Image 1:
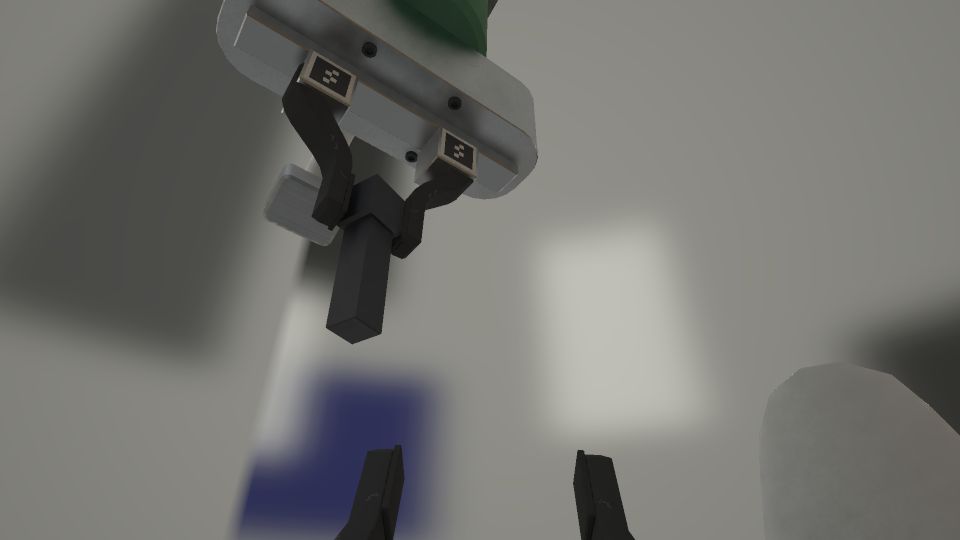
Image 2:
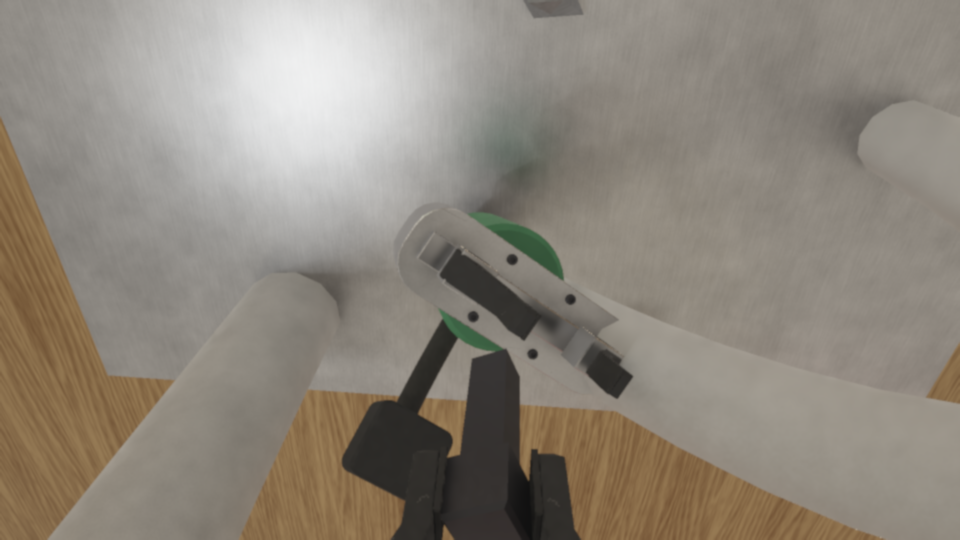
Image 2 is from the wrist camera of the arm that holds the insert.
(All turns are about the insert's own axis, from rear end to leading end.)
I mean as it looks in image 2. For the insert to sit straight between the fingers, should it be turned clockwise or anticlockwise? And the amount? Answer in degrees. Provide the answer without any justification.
23 deg clockwise

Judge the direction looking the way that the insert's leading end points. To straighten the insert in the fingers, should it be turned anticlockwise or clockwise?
clockwise

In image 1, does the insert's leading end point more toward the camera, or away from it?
toward

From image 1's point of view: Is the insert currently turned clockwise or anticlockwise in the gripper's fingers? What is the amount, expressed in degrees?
23 deg clockwise

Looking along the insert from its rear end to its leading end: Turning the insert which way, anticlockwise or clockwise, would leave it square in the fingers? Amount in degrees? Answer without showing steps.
23 deg clockwise
